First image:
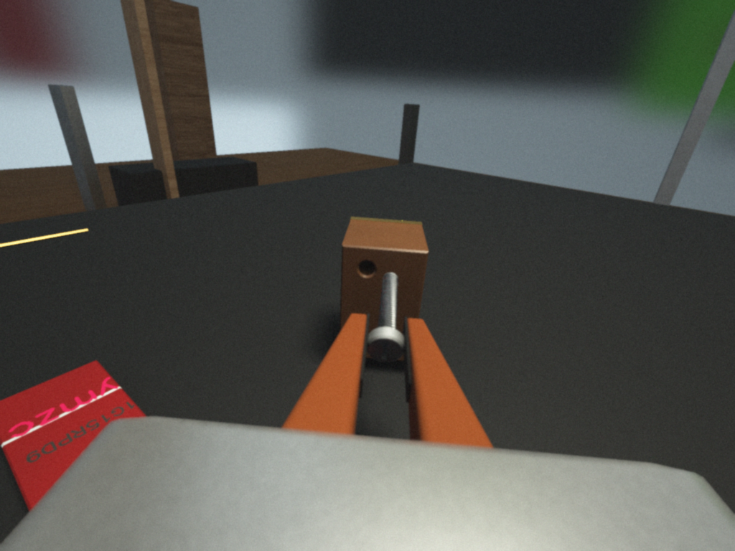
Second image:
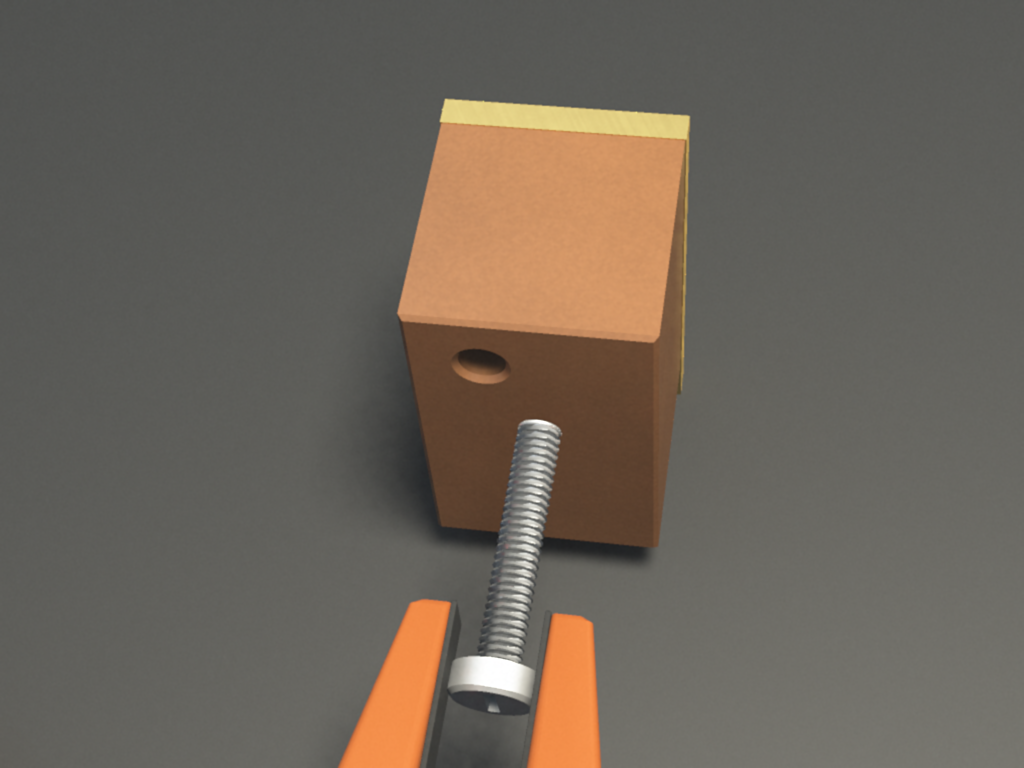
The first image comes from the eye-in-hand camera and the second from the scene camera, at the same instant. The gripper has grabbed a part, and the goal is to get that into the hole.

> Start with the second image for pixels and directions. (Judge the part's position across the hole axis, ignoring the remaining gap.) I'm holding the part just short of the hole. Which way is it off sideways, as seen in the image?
Right.
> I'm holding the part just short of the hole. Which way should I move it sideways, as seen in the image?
Left.
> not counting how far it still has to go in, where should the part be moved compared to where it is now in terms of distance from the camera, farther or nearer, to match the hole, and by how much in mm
farther, 3.1 mm
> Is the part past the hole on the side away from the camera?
No
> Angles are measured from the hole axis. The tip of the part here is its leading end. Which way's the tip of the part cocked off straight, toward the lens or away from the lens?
Toward
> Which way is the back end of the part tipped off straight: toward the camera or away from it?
The back end is tipped away from the camera.
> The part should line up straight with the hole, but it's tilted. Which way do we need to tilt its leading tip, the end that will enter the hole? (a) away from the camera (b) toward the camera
a
